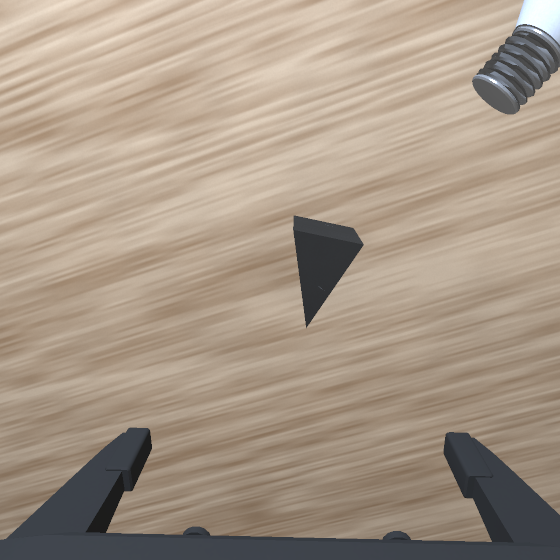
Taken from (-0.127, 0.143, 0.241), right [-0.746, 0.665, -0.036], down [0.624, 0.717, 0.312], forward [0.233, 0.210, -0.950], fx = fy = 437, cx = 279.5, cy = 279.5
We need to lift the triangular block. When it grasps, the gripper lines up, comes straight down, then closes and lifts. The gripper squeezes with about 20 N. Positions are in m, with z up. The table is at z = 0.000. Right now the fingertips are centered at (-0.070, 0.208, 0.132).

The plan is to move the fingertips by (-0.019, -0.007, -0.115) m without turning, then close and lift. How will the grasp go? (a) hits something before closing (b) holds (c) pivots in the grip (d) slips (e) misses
b
